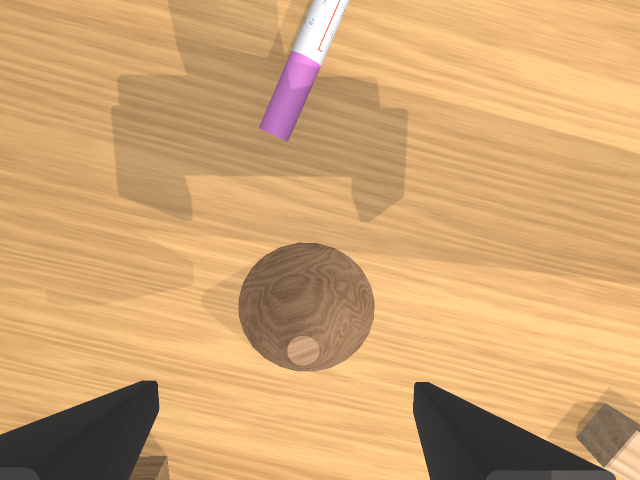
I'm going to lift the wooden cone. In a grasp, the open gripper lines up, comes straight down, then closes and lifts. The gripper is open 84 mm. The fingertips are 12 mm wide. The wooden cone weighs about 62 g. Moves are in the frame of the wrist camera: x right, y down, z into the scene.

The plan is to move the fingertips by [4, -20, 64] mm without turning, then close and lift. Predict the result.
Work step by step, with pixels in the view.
Open fingertips: [217, 304] and [392, 305]
Their height above the table: 38 mm
Way in: clear.
The fingers overlap it by 10 mm from their tips.
They meet a corner or a slope.
That's too steep for friction to hold.
Answer: It slips out as the fingers close.

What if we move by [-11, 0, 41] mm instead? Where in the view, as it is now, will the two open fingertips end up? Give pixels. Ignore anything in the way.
[169, 359] and [365, 361]

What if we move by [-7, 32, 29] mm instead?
[169, 450] and [380, 451]
